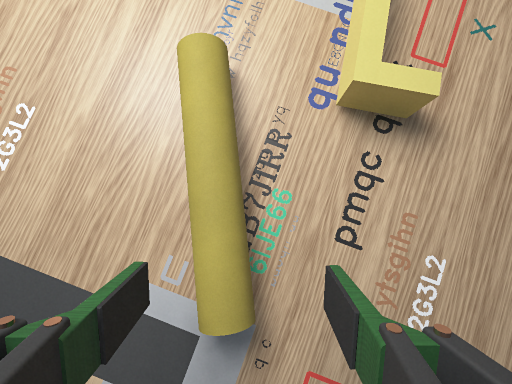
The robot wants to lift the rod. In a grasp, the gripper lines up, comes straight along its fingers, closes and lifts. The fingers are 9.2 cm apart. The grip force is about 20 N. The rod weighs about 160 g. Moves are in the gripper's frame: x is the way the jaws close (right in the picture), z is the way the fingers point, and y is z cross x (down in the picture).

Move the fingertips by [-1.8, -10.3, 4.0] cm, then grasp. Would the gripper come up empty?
Yes.
